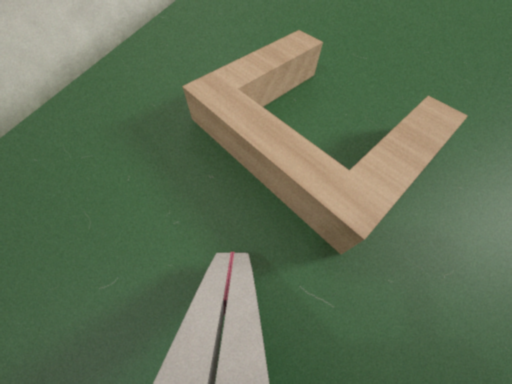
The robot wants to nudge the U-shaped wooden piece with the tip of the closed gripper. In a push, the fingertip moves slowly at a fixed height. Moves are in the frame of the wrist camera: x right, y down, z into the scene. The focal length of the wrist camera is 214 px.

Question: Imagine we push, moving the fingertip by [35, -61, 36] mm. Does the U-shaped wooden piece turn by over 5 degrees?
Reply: No.
